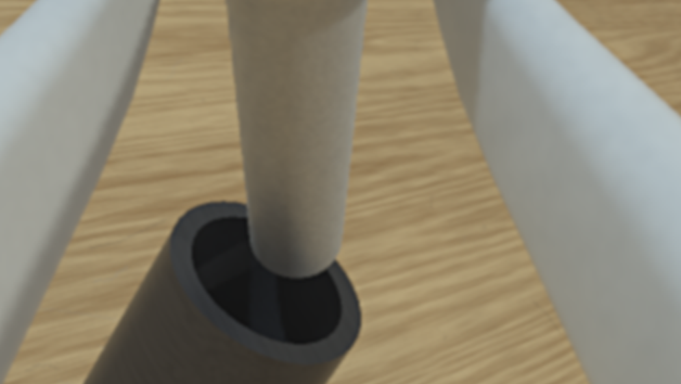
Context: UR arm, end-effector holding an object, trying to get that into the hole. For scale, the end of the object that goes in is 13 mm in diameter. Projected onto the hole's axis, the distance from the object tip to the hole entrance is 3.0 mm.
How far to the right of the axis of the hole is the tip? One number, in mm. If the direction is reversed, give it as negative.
0.2

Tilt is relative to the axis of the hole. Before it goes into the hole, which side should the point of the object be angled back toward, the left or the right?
It should be angled back toward the left.

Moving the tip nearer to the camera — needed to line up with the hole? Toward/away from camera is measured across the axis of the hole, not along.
Yes

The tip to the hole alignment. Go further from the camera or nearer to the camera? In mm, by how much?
5.3 mm nearer

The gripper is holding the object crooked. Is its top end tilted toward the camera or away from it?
toward
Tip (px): (296, 236)
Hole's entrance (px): (267, 277)
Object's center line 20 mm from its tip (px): (296, 129)
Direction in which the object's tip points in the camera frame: [-0.01, 0.70, 0.71]
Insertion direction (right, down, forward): [-0.46, 0.80, 0.38]
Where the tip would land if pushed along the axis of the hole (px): (284, 255)
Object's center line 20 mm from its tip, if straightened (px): (381, 102)
